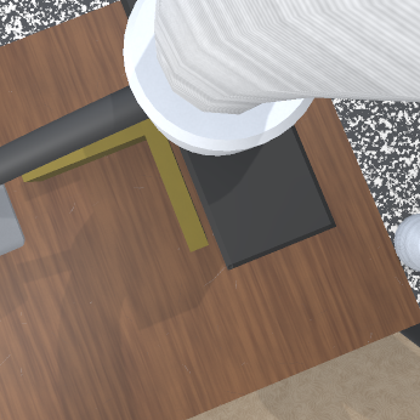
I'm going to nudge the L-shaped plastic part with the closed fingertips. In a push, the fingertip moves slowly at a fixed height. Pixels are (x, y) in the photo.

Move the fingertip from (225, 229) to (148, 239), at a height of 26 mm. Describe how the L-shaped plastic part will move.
It slides, and turns clockwise by about 30° (seen from above).
